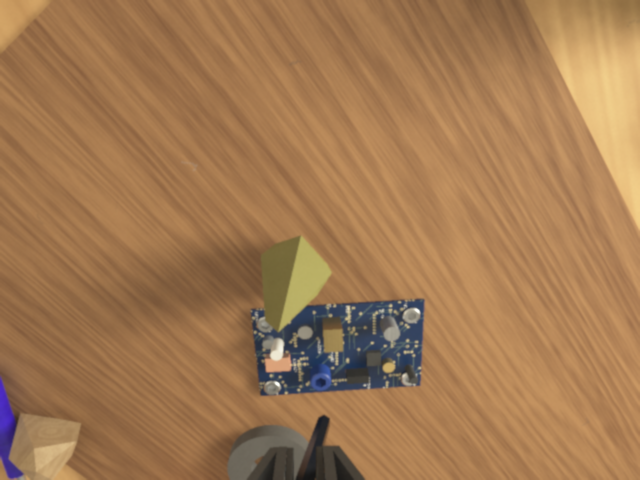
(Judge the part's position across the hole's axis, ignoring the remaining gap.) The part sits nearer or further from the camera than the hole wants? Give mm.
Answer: Nearer, 8.3 mm.

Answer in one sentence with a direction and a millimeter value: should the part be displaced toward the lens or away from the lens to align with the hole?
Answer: It should be displaced 8.3 mm away from the lens.

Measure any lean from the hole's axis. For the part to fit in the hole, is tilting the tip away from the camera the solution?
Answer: No

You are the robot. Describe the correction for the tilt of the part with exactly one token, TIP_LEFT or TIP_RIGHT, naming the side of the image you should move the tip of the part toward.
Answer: TIP_LEFT

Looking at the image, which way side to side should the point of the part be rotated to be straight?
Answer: Left

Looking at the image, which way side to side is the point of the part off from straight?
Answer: Right
